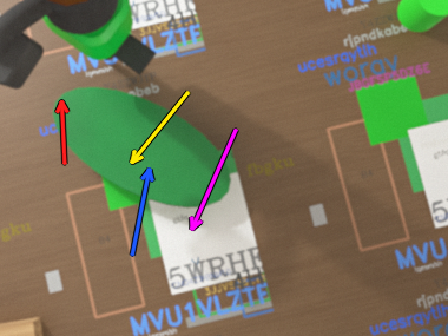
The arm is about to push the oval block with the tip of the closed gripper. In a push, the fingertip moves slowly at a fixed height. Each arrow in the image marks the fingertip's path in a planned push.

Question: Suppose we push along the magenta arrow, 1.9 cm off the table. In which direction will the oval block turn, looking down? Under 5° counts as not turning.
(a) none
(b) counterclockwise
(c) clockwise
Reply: c
